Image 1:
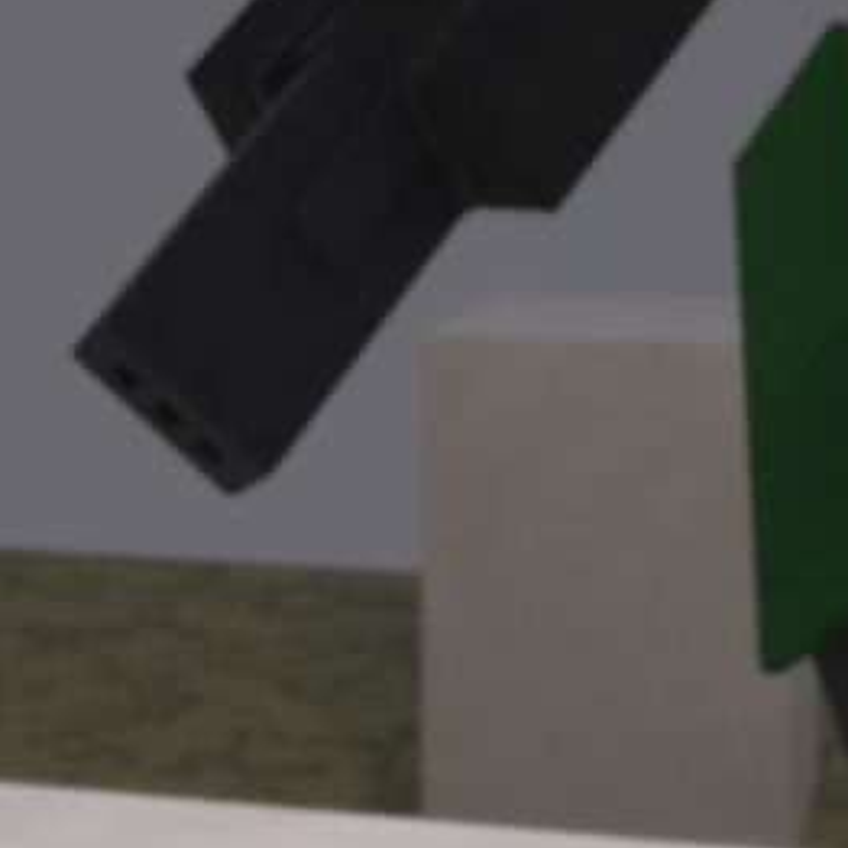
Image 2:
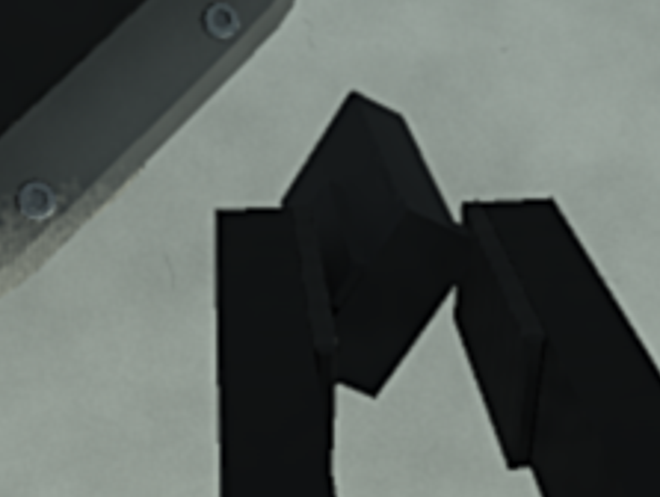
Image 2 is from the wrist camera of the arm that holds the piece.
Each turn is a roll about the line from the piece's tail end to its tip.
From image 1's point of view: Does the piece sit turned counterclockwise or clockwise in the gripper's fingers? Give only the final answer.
Counterclockwise
